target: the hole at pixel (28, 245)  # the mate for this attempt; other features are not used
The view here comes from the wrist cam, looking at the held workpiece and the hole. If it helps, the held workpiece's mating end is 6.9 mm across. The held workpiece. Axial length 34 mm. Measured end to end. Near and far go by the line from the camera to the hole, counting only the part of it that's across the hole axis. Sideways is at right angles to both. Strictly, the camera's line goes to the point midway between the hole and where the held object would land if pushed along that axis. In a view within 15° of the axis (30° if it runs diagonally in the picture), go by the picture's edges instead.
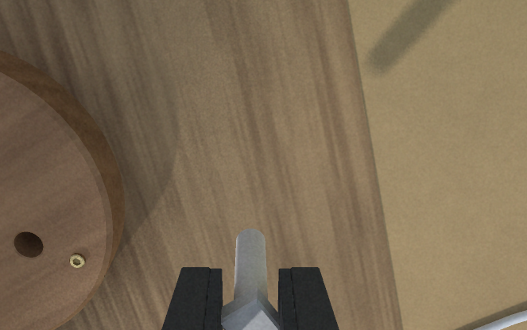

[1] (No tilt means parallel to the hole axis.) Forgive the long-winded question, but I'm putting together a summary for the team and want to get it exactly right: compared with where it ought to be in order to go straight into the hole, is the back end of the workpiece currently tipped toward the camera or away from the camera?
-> Toward

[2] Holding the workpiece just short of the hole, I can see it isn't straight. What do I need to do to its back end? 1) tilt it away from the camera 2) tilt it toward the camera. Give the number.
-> 1

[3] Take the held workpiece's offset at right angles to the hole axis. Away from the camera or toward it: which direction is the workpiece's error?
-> Toward the camera.

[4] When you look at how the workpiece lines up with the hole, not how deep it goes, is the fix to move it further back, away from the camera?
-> Yes

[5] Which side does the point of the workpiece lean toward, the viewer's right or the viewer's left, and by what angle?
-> The viewer's left, 2.7°

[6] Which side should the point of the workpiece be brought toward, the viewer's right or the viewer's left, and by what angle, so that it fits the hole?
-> The viewer's right, 2.7°

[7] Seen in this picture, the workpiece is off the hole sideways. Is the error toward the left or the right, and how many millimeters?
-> Toward the right, 48.9 mm

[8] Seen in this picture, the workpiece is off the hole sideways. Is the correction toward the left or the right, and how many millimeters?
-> Toward the left, 48.9 mm
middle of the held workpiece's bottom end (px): (250, 240)
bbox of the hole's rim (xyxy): [13, 232, 42, 258]
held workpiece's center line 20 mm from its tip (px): (250, 287)
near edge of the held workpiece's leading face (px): (257, 229)
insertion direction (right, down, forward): [0.06, -0.42, 0.91]
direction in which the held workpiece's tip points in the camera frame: [0.00, -0.40, 0.91]
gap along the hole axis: 0.0078 m
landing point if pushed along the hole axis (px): (252, 225)
